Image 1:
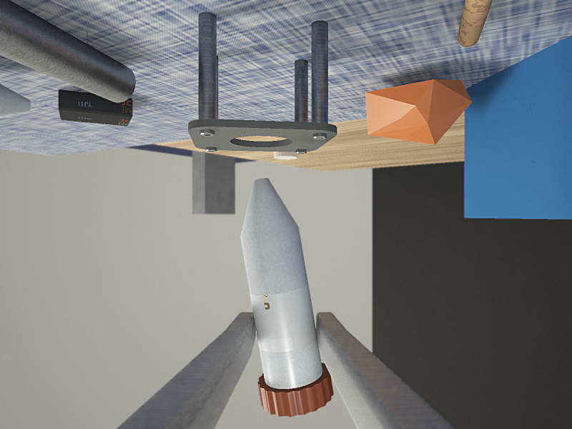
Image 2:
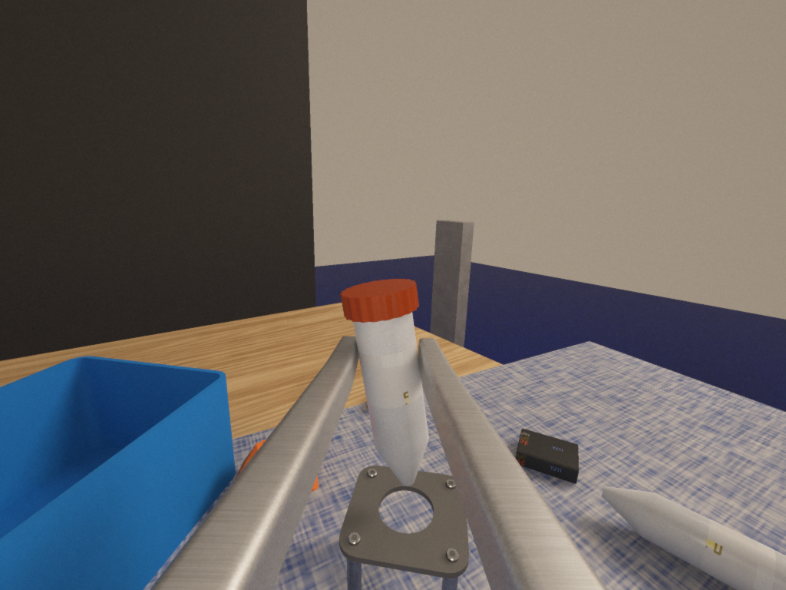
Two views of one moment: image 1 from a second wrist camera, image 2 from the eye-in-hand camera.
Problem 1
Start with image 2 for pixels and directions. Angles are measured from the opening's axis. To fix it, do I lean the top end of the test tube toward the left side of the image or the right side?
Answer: Right side
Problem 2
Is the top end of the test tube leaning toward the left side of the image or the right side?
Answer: Left side
